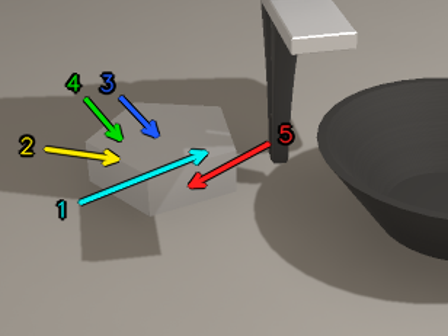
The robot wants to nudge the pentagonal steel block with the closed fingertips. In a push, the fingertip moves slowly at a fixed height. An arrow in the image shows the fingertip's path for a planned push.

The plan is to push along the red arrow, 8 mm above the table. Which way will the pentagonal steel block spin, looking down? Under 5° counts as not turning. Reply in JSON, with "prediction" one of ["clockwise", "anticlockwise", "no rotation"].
{"prediction": "clockwise"}
